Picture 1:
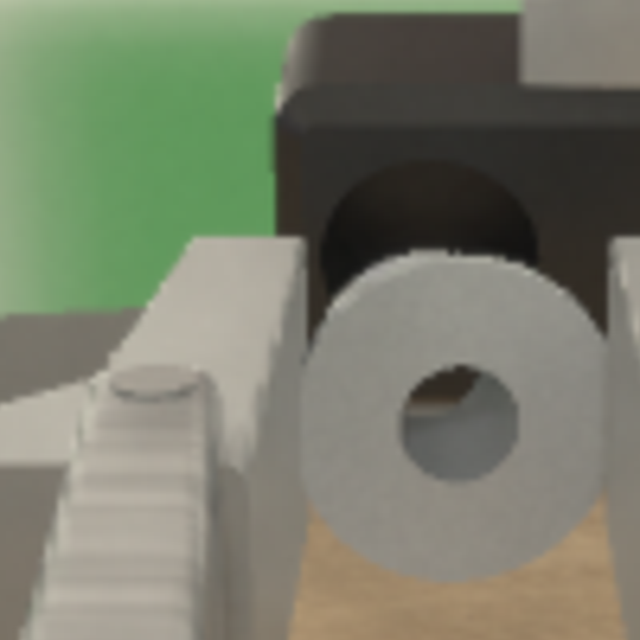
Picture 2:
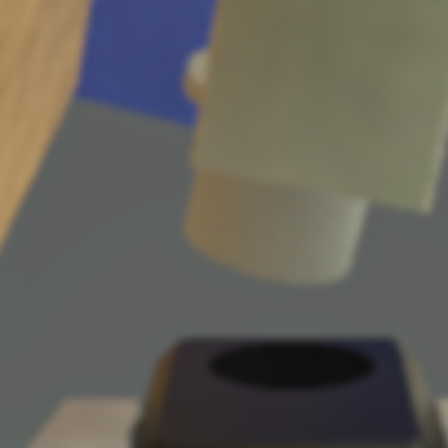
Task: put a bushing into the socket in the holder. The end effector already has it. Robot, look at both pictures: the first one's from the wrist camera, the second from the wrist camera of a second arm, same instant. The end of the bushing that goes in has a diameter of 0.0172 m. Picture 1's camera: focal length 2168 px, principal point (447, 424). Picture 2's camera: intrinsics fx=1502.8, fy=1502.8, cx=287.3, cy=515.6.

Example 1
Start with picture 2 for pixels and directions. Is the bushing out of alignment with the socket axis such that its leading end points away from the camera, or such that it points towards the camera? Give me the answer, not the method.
away
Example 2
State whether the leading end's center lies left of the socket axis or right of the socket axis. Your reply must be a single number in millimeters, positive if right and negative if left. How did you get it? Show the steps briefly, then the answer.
Leading end at (267, 245), socket at (291, 364)
Gap along the axis ≈ 12.5 mm
Pushed straight in, it lands at (268, 364)
Its miss has a component of 23.4 px left
Scale that way ≈ 9.54 px/mm
Offset = 23.4 / 9.54 = 2.5 mm
Answer: -2.5
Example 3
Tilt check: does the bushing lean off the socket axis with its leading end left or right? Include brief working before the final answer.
Leading end at (267, 245)
10 mm back along its center line: (291, 152)
If it were straight, that would be at (267, 145)
The difference has a component of 23.8 px right
At about 10.14 px/mm, that's 23.8 / 10.14 = 2.3 mm
Its rear end leans asin(2.3 / 10) = 13° that way, so its leading end points left
Answer: left
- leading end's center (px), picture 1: (426, 362)
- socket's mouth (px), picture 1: (429, 260)
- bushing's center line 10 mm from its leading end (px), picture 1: (446, 399)
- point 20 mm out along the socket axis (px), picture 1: (426, 383)
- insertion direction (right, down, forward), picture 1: [0.01, -0.51, 0.86]
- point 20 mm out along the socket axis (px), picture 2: (291, 171)
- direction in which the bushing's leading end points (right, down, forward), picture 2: [-0.24, 0.82, 0.52]
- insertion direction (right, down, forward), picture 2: [0.00, 0.92, 0.39]
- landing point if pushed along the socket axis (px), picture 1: (428, 287)
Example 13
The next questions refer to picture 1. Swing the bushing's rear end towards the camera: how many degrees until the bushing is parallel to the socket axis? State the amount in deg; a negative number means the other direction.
-14
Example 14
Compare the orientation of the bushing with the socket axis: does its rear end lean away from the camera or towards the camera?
towards
